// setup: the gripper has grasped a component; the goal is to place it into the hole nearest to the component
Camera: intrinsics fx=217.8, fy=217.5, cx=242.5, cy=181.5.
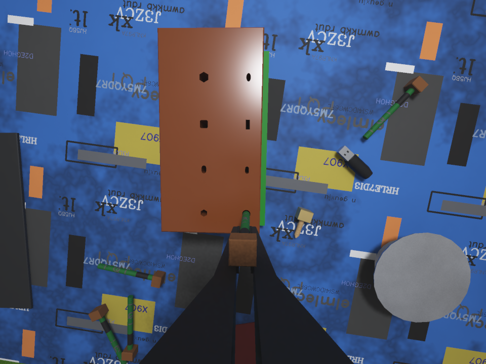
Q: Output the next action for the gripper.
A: It's lined up and straight, so guide it straight in.
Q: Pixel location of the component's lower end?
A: x=246, y=214
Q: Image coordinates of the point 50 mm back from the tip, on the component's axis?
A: x=243, y=240
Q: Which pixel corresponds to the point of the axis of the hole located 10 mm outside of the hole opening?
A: x=245, y=217
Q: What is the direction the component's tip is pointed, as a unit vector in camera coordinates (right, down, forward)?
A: [0.04, -0.09, 1.00]
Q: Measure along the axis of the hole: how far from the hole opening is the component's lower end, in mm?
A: Hard to tell from nearly end-on: about 0 to 8 mm. A look from the side would settle it.
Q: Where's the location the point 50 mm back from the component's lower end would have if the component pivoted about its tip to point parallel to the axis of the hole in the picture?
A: x=243, y=240
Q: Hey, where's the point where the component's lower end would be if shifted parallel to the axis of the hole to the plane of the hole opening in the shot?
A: x=246, y=214
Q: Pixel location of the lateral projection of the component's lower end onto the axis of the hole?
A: x=246, y=214
